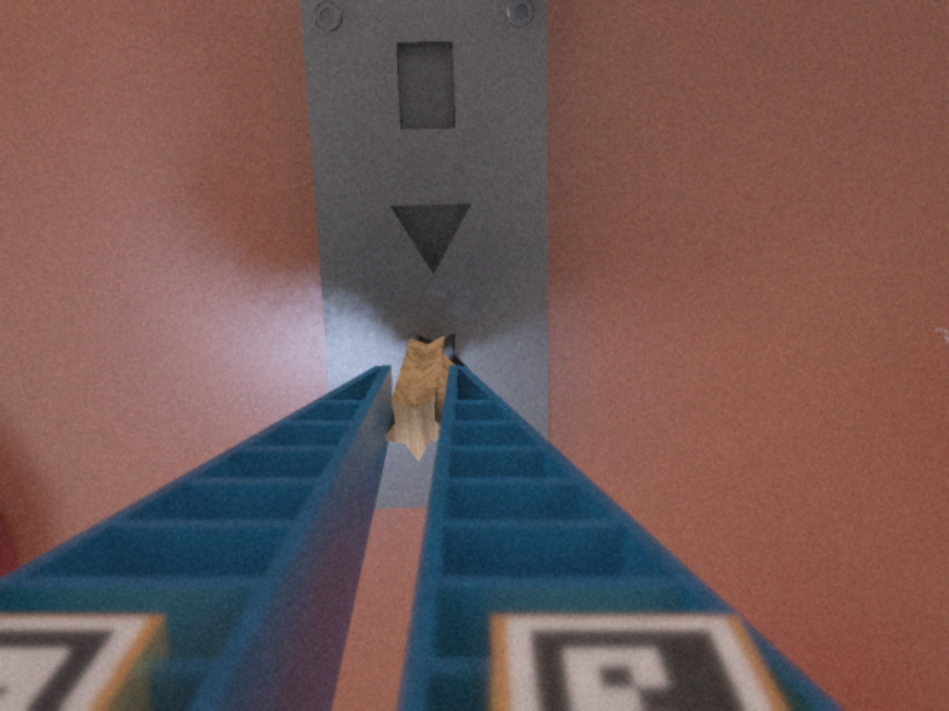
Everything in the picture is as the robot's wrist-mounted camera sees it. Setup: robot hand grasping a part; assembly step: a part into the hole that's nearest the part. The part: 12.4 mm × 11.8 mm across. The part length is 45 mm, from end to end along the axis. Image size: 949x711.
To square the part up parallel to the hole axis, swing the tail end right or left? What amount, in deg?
3 deg right
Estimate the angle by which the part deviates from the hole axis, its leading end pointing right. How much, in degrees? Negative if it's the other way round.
+3
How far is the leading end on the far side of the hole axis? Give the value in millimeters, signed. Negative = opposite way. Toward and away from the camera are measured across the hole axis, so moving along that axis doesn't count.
0
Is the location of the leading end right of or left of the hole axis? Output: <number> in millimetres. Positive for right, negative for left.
-2
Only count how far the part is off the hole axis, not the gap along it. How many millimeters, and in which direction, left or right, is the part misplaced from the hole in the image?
2 mm, left
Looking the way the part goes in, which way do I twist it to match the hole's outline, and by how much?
Clockwise, 2°
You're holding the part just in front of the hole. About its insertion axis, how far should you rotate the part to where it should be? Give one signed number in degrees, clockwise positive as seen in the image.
+2°
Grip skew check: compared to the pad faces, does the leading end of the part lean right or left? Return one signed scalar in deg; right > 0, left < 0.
0
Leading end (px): (428, 359)
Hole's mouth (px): (436, 359)
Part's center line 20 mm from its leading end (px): (423, 385)
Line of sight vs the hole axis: 15 deg
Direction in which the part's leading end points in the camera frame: [0.00, -0.26, 0.96]
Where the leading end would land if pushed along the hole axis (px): (428, 359)
